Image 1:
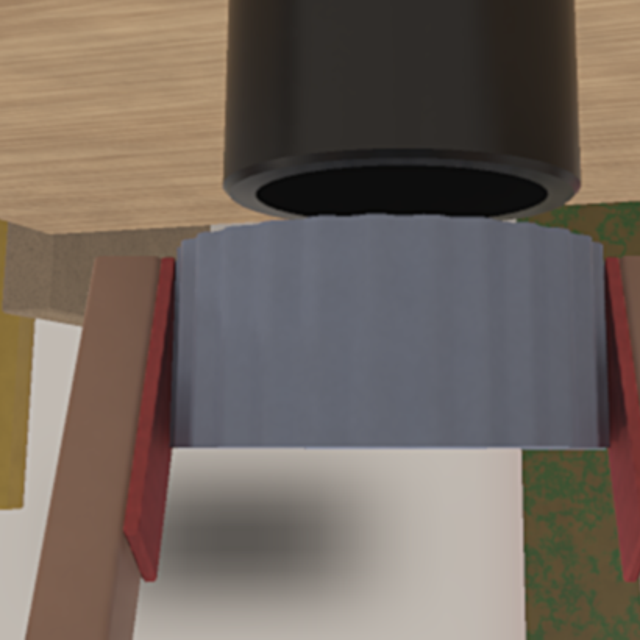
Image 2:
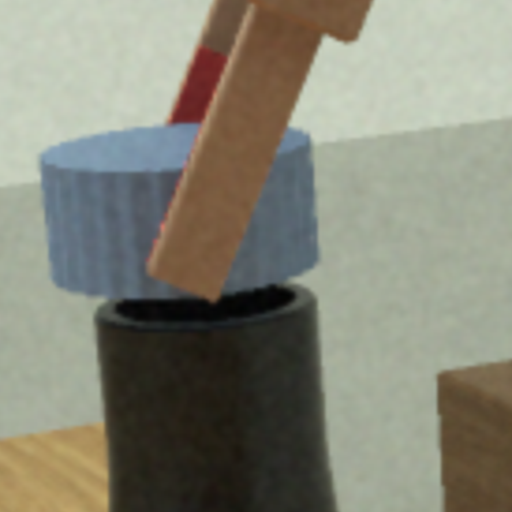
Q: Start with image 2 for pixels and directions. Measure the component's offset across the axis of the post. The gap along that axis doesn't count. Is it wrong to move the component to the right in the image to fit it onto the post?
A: No
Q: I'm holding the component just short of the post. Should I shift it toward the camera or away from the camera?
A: I should shift it toward the camera.
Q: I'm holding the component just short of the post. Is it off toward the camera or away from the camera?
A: It's off away from the camera.
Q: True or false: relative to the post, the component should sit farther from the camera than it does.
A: False
